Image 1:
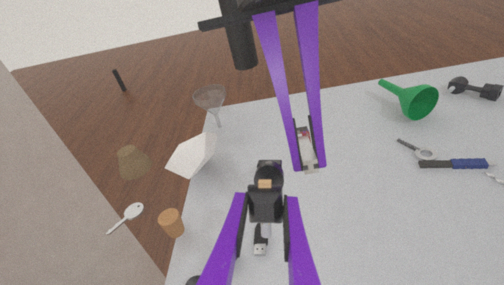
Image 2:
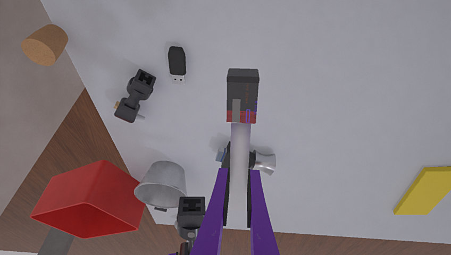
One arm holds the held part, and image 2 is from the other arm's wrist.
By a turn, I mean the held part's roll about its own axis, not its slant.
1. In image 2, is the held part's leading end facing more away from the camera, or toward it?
toward

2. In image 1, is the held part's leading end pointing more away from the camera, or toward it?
away

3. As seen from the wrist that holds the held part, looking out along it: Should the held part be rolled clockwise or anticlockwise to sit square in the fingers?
clockwise
